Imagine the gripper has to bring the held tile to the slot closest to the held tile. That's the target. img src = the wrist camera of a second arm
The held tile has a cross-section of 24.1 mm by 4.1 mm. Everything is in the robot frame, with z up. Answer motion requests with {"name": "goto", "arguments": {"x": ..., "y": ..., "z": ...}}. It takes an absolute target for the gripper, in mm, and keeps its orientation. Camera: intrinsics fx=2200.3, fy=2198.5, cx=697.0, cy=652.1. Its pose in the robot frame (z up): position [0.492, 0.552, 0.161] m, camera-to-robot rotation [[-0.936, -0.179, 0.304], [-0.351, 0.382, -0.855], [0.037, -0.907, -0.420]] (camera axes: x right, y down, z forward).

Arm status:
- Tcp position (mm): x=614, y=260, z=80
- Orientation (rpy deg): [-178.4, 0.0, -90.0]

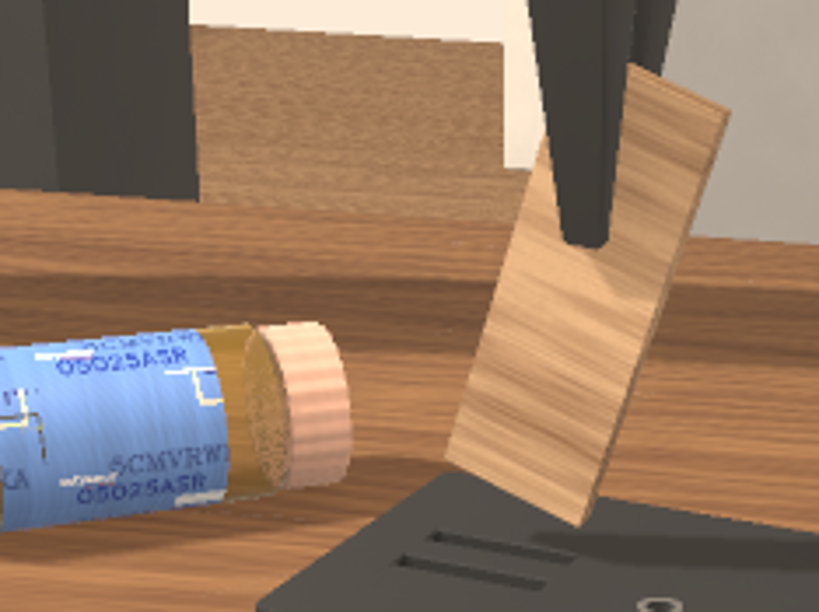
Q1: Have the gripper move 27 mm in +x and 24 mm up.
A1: {"name": "goto", "arguments": {"x": 641, "y": 260, "z": 104}}
